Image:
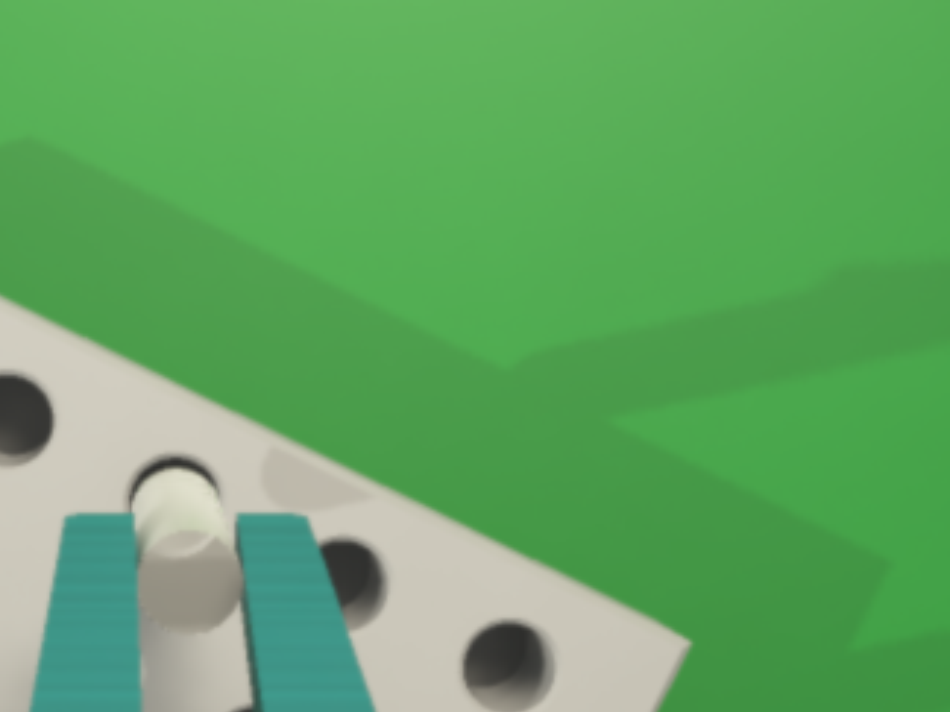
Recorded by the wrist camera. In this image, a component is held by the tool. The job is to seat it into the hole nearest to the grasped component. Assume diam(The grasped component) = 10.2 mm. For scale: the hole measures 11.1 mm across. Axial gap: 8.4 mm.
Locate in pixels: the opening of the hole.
[175, 504]
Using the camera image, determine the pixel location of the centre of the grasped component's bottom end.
[175, 511]
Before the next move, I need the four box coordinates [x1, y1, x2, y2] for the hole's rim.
[129, 458, 221, 550]
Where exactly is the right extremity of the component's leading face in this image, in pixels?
[215, 511]
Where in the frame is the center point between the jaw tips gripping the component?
[184, 530]
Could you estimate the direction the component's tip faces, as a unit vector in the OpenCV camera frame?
[0.00, -0.09, 1.00]
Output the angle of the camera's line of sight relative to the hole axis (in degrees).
7°
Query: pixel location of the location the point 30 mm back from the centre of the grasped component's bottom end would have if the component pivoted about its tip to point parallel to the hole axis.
[188, 548]
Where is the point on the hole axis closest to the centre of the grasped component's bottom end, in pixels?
[178, 513]
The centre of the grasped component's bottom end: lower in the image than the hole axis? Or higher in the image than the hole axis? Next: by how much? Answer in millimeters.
Higher, 0.1 mm
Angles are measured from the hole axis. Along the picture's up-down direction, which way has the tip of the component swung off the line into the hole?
Upward
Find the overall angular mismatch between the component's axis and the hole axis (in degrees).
4°
